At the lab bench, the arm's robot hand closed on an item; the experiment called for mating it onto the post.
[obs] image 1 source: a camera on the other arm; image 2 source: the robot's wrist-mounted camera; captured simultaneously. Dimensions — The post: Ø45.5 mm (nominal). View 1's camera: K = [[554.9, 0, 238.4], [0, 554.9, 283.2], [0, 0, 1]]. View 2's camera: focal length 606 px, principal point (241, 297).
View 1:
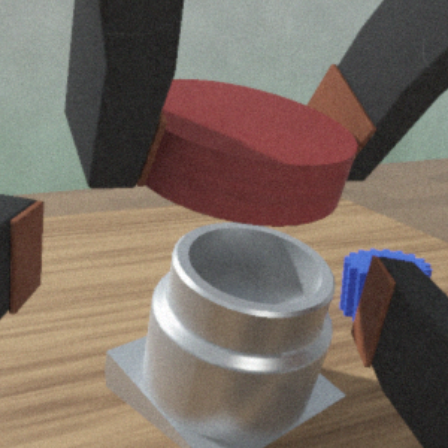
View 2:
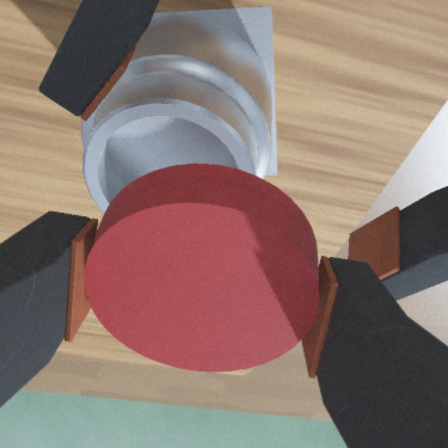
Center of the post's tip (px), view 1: (255, 262)
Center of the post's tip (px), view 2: (169, 181)

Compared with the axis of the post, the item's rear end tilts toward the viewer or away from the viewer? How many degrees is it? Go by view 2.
0 degrees
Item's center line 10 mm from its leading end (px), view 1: (244, 132)
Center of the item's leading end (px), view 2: (207, 257)
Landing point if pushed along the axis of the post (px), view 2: (216, 189)
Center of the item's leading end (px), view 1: (235, 173)
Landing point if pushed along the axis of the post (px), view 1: (215, 267)
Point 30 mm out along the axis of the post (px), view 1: (281, 160)
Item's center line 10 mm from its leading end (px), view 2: (203, 286)

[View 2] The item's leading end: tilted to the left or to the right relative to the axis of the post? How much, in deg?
1 degree right
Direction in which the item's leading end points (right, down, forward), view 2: [0.06, -0.70, 0.71]
